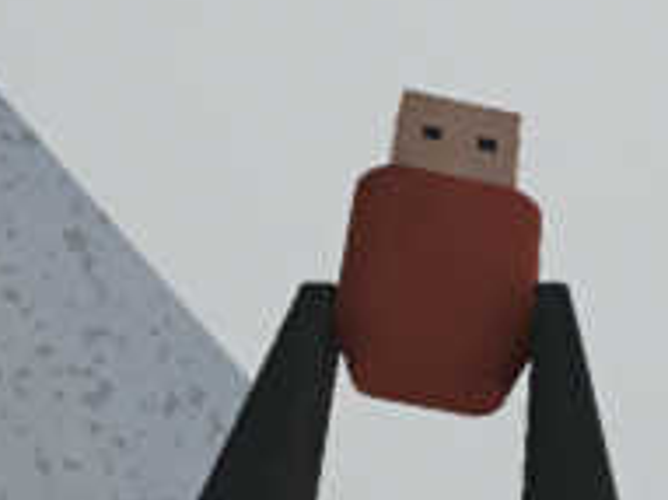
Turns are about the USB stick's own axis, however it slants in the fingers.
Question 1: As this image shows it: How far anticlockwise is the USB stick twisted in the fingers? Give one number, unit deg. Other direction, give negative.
-16

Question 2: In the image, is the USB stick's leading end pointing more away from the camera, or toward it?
Away
